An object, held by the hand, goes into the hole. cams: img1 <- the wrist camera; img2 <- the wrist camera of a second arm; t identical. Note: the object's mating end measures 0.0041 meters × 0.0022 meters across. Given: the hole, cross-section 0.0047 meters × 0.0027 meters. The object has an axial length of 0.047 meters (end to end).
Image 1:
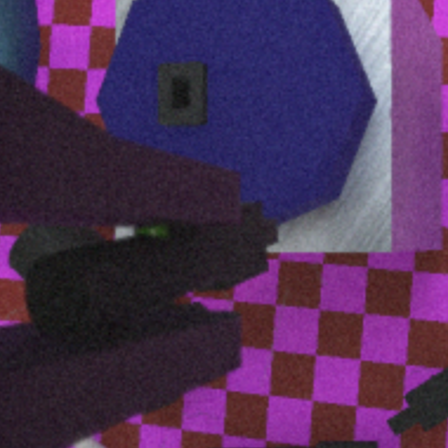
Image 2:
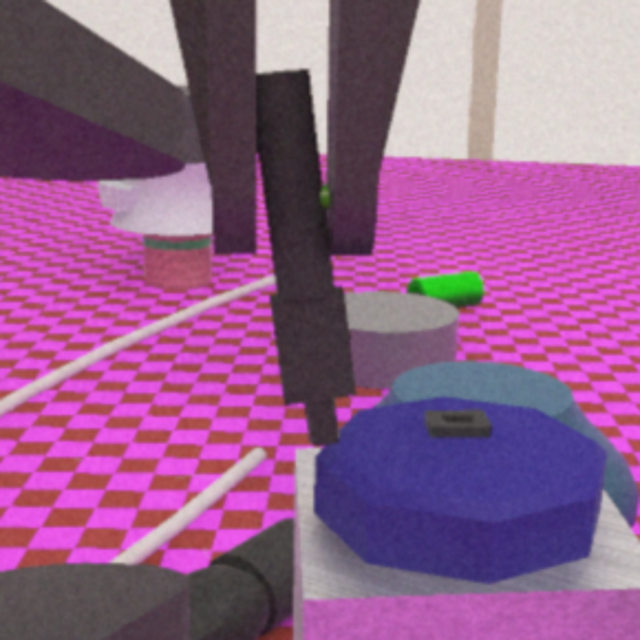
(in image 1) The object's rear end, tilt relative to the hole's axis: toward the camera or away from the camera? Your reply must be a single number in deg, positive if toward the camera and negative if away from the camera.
2
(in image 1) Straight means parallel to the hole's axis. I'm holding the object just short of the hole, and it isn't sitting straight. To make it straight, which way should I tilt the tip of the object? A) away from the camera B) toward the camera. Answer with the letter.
B
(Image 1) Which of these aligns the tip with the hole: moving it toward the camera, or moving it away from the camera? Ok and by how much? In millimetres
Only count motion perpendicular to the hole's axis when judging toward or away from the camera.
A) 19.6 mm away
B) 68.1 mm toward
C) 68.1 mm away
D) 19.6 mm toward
A
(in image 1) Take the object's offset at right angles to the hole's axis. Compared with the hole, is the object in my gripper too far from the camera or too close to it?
It's too close to the camera.
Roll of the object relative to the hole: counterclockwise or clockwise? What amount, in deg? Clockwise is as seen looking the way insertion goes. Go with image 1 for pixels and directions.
3 deg counterclockwise
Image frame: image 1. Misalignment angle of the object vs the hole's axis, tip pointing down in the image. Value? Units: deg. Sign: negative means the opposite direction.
-7
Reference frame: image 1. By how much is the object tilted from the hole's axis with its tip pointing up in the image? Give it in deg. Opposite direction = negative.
7
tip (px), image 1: x=270, y=231
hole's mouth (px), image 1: x=180, y=93
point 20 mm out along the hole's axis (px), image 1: x=99, y=60
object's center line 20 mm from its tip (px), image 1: x=208, y=251
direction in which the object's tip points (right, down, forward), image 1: [0.17, -0.13, 0.98]
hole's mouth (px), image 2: x=458, y=418
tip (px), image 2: x=325, y=442
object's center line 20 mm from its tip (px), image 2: x=306, y=295
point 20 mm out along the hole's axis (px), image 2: x=465, y=286
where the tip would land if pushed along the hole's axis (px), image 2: x=324, y=461
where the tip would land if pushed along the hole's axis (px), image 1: x=277, y=231
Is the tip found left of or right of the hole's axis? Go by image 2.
left
